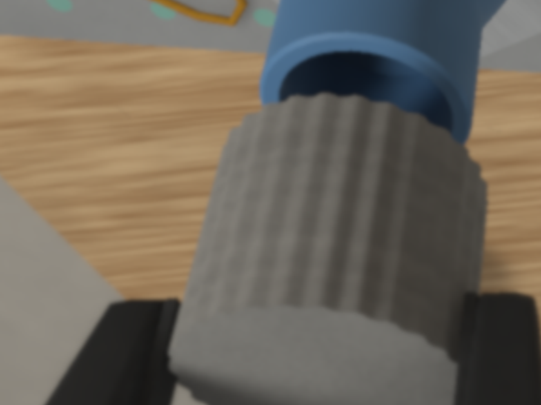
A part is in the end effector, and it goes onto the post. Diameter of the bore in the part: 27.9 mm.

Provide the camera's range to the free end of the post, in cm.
15.1 cm
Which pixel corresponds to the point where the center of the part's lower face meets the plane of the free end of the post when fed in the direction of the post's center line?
(370, 114)
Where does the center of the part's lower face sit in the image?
(358, 184)
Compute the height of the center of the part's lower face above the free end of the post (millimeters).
11.7
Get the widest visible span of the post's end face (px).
208
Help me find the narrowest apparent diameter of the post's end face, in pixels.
132
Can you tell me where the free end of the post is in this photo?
(367, 113)
